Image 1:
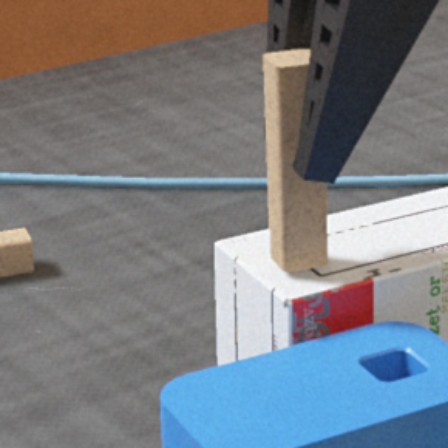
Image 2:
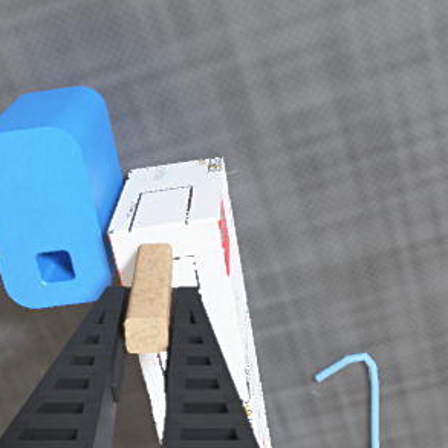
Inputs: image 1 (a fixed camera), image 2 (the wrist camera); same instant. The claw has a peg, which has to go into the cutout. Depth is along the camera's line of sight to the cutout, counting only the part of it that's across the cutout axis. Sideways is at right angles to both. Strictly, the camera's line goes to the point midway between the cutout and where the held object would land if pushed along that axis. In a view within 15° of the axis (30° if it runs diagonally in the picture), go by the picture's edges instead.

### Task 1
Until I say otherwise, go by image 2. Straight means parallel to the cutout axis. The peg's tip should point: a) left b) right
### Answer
b

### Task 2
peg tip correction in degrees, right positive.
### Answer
2

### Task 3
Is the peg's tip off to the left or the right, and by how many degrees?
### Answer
The left, 2°

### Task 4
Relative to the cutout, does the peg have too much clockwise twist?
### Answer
Yes.

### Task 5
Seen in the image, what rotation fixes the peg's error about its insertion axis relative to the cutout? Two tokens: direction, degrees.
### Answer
anticlockwise 8

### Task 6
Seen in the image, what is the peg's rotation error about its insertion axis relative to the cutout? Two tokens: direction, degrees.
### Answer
clockwise 8

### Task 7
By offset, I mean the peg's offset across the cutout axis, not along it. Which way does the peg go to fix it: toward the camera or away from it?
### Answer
Away from the camera, 16.1 mm.

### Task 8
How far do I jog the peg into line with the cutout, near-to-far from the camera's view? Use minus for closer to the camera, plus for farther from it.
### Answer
+16.1 mm

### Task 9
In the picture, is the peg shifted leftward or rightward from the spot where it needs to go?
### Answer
It's shifted rightward.

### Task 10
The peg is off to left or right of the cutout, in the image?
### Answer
Right
